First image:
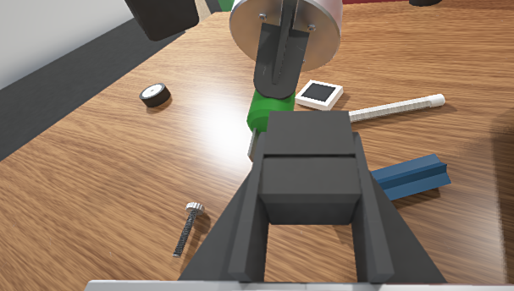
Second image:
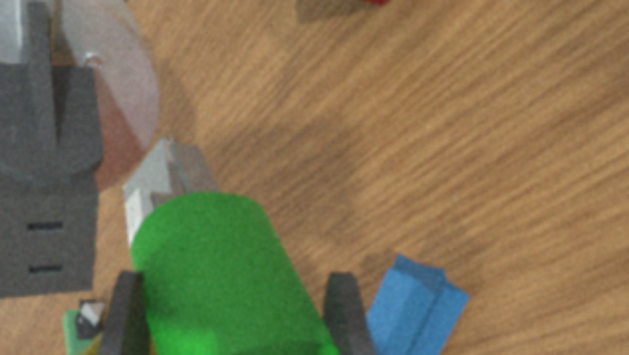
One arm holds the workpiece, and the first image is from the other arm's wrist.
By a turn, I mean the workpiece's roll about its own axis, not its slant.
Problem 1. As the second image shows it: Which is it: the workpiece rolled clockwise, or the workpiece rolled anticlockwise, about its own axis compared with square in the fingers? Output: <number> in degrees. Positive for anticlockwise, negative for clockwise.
-23.3
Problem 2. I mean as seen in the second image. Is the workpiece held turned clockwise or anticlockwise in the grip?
Clockwise
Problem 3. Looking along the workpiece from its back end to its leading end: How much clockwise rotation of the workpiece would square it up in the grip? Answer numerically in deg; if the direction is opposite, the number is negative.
-23.3
